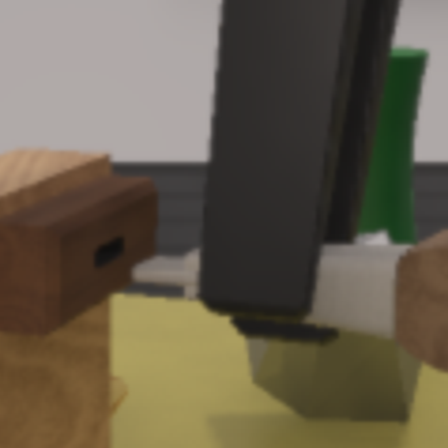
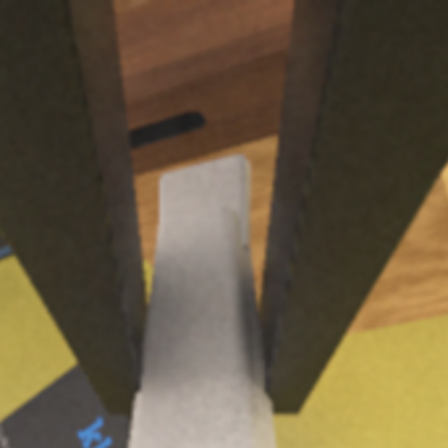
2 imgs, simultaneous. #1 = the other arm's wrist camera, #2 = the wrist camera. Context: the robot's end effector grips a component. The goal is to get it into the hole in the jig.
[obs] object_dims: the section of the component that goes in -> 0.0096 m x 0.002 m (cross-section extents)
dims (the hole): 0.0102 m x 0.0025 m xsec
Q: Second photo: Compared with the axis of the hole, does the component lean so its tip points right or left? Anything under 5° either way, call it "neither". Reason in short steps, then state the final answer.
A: Tip at [204, 169]
20 mm back along its center line: [203, 355]
If it were straight, that would be at [203, 355]
The difference has a component of 0.0 px left
At about 10.16 px/mm, that's 0.0 / 10.16 = 0.0 mm
Its tail end leans asin(0.0 / 20) = 0° that way
Answer: neither
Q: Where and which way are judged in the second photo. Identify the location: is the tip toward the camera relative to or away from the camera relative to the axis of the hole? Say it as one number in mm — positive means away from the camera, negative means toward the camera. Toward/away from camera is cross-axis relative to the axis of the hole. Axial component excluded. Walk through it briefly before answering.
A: The second photo: tip at [204, 169], hole at [157, 131]
The first photo: tip at [145, 268], hole at [109, 252]
Let g be the gap along the axis, d the offset away from the second photo's camera, and s the offset to the right in the second photo
s ≈ 4.8 mm
In the second photo it looks 3.2 mm out along the axis: 0.81 g + 0.58 d - 0.02 s = 3.2
In the first photo it looks 1.8 mm across the axis (down is positive): 0.97 d + 0.24 s = 1.8
Solving: g = 3.6 mm, d = 0.7 mm
Answer: 0.7
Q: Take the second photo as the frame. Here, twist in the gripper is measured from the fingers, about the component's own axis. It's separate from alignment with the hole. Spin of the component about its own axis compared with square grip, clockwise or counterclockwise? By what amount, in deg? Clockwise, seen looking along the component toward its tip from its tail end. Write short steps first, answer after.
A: Across its tip, its midline runs from [163, 179] to [246, 158]
Square in the fingers, that would run from [159, 169] to [249, 169]
So it's rolled about 23° counterclockwise
Answer: counterclockwise, 23°
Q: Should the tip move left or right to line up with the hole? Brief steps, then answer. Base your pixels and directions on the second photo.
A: Tip at [204, 169], hole at [157, 131]
Gap along the axis ≈ 3.6 mm
Pushed straight in, it lands at [204, 136]
Its miss has a component of 46.7 px right
Scale that way ≈ 9.82 px/mm
Offset = 46.7 / 9.82 = 4.8 mm
Answer: left
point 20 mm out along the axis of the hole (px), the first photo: [257, 264]
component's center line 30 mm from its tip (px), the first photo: [371, 288]
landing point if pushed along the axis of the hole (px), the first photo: [120, 266]
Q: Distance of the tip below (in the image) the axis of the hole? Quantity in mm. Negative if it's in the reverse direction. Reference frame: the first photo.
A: 1.7
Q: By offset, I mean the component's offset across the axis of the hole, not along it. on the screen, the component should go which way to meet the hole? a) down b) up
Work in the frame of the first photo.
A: b
